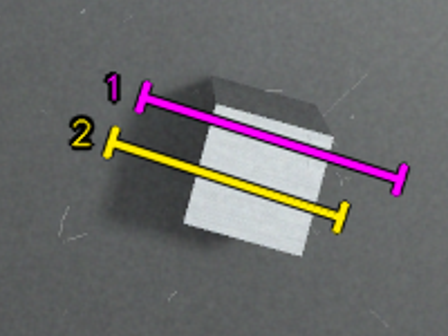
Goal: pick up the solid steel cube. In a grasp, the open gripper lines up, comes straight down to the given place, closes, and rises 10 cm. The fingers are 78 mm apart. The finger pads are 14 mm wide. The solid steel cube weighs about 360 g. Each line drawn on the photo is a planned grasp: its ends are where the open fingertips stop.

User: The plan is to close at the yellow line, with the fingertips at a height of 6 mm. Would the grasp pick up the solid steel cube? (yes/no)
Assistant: yes
